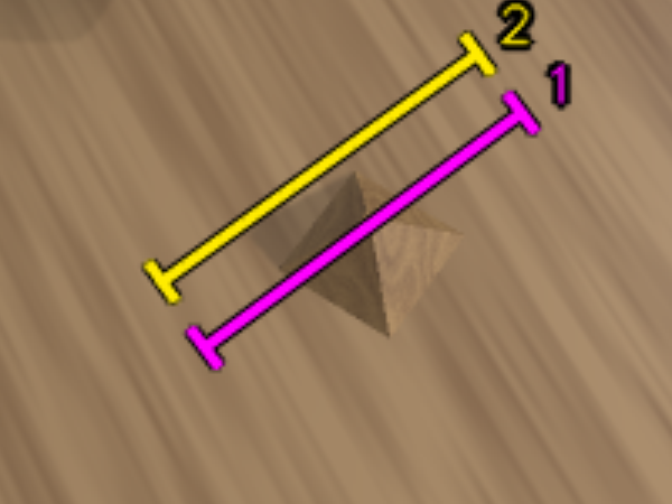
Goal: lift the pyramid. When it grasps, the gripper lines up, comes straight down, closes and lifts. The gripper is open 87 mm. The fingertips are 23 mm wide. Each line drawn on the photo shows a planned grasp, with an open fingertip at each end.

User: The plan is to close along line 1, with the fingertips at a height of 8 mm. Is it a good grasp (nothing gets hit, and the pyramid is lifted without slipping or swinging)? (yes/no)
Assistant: no
